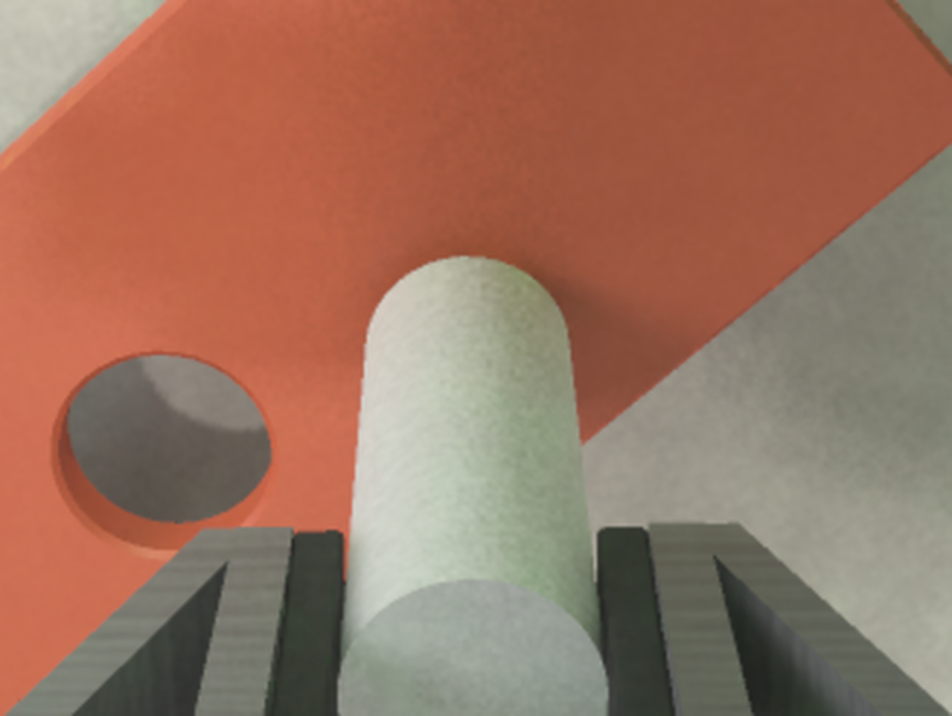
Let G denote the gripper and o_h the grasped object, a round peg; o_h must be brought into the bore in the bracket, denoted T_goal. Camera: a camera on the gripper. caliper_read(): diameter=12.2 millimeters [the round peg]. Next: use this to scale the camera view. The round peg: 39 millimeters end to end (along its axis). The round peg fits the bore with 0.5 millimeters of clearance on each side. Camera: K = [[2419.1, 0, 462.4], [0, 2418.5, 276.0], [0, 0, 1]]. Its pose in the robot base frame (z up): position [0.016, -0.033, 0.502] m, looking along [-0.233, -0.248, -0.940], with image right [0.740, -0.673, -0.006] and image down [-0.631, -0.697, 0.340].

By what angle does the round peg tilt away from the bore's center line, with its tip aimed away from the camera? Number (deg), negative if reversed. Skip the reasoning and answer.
-1.7
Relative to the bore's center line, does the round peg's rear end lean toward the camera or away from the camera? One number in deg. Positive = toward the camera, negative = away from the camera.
-1.7
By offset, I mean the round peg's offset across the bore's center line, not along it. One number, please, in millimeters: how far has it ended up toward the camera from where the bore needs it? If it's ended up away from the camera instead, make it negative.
+10.6 mm
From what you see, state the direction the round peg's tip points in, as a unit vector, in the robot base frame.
[0.01, 0.03, -1.00]
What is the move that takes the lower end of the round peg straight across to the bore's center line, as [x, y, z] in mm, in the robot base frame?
[-18.9, 7.0, 0.0]
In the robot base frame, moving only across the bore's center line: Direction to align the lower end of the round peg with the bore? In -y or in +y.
+y
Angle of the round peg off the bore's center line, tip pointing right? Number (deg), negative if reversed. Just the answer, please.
-0.8
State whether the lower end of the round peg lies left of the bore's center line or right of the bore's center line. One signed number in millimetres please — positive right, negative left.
17.1
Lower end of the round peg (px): (467, 351)
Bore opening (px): (164, 457)
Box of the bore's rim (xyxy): [58, 358, 270, 553]
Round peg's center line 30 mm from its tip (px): (471, 599)
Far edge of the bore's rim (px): (150, 552)
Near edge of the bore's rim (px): (178, 359)
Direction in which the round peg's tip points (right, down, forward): [0.00, -0.37, 0.93]
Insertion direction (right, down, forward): [0.01, -0.34, 0.94]
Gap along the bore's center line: 1.2 mm
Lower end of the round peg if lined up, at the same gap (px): (161, 465)
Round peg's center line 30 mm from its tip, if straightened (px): (465, 581)
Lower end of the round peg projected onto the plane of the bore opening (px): (467, 343)
